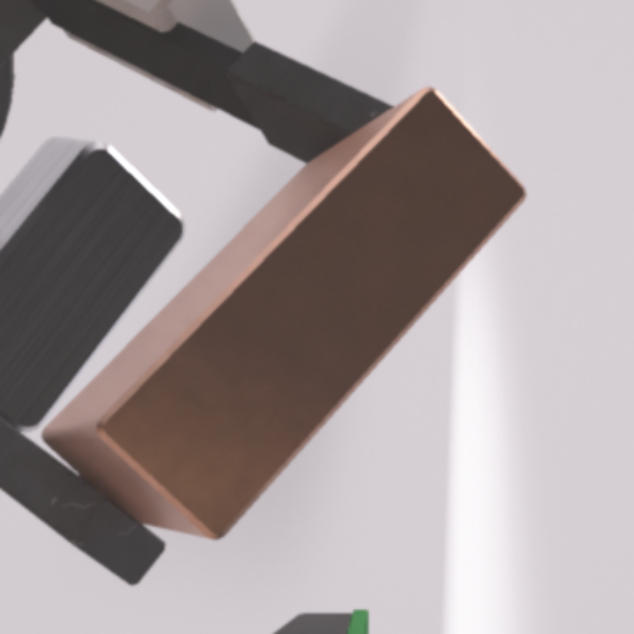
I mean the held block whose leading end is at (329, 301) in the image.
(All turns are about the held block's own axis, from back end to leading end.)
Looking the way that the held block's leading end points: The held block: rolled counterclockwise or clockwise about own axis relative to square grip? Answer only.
Counterclockwise
